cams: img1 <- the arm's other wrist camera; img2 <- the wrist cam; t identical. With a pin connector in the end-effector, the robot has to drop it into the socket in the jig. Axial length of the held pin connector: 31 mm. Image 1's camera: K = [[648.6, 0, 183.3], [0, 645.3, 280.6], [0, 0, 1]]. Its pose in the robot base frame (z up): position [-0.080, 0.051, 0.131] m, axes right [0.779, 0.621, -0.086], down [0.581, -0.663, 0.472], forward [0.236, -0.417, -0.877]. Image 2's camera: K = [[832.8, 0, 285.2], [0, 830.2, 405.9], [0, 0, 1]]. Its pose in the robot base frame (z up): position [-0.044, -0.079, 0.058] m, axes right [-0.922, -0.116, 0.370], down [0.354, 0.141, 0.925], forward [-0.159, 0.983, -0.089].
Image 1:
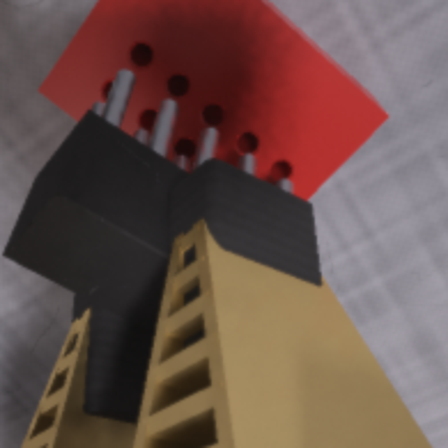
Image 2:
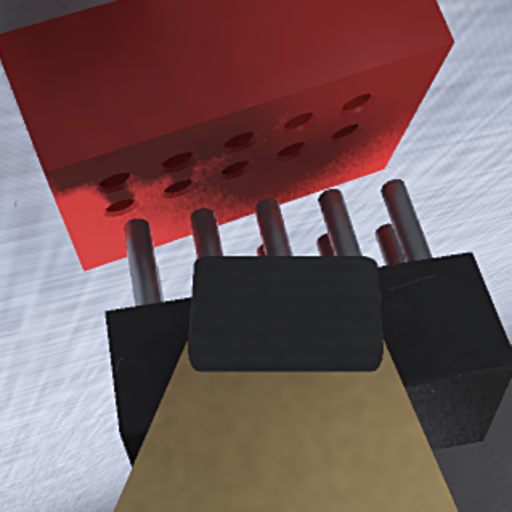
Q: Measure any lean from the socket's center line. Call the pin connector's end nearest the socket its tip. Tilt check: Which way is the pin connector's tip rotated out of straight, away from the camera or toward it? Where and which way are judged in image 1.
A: The tip is rotated 25° toward the camera.
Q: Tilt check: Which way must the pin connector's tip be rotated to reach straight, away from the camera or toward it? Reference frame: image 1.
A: The tip must be rotated 25° away from the camera.
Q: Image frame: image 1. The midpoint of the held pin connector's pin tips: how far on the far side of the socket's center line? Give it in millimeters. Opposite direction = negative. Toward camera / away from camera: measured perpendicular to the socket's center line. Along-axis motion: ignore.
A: -0.1
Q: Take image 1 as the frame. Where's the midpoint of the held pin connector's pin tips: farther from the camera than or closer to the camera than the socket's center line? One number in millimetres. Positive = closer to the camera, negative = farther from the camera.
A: 0.1
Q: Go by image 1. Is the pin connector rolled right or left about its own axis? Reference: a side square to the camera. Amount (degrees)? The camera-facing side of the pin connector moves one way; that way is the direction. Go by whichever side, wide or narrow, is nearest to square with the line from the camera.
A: 26 degrees right
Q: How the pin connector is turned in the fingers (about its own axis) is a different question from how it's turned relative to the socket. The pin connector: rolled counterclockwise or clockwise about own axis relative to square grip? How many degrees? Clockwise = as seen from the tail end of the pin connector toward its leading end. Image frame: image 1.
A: 0 degrees
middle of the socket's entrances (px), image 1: [199, 132]
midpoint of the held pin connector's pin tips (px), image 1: [195, 149]
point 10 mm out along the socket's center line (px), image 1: [195, 148]
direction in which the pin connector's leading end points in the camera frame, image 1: [0.17, -0.79, 0.59]
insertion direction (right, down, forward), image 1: [0.09, -0.47, 0.88]
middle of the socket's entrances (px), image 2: [238, 157]
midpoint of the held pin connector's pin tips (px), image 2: [267, 229]
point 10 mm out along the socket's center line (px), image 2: [266, 227]
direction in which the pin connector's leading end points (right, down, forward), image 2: [-0.20, -0.85, 0.49]
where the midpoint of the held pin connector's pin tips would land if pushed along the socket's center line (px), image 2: [238, 157]
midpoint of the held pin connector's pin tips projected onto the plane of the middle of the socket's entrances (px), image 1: [199, 132]
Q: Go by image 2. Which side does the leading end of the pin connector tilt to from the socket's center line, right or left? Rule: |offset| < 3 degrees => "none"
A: right
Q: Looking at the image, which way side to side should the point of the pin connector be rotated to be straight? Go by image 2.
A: Left
